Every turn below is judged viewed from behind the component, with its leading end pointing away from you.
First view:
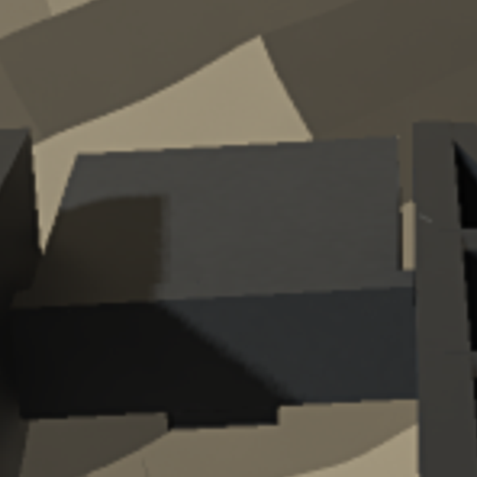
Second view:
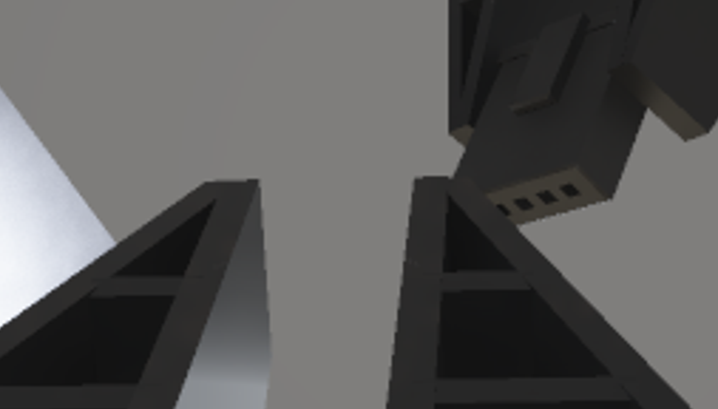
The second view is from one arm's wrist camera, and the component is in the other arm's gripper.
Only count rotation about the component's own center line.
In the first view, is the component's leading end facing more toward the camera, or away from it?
Away
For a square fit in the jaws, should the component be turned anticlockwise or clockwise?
Clockwise
